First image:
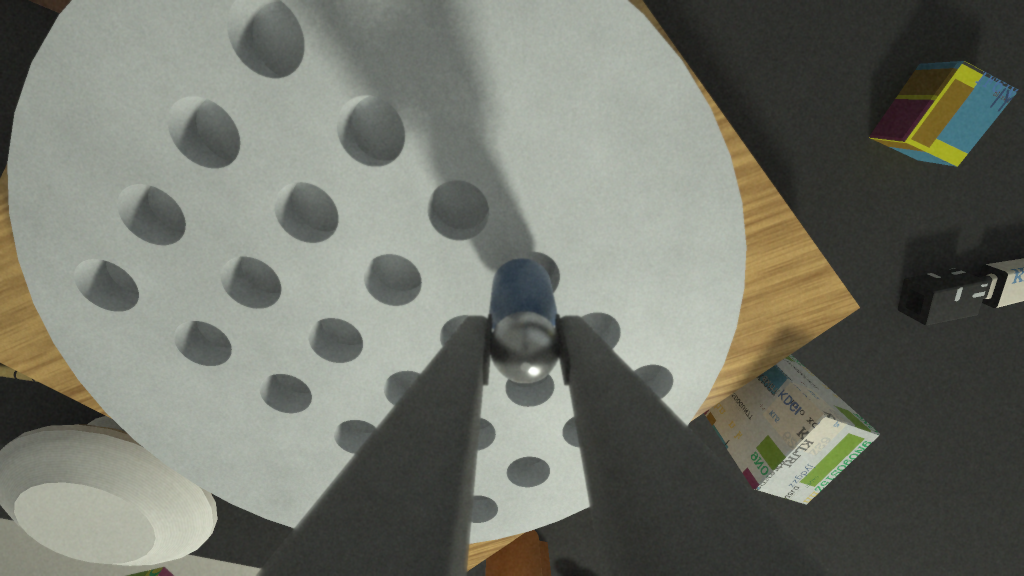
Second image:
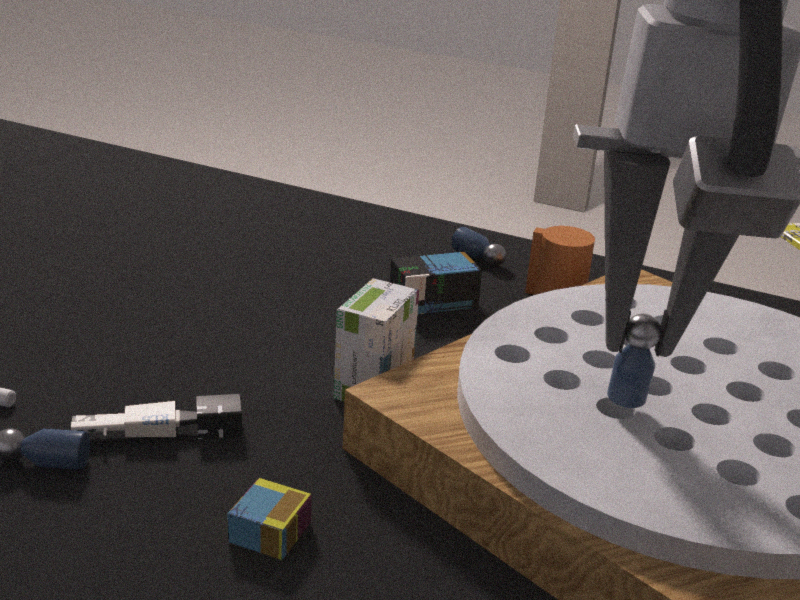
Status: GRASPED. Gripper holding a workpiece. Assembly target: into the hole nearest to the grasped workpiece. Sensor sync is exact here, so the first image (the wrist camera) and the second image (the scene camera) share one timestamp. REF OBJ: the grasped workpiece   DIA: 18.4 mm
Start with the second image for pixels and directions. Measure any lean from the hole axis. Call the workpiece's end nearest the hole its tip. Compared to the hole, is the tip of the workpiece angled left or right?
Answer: Left.

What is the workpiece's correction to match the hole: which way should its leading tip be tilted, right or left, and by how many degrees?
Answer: Right, 2 degrees

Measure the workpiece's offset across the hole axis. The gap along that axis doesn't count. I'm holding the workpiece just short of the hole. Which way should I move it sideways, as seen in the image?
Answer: Left.

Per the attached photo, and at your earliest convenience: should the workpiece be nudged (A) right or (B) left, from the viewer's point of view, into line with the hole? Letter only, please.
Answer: B
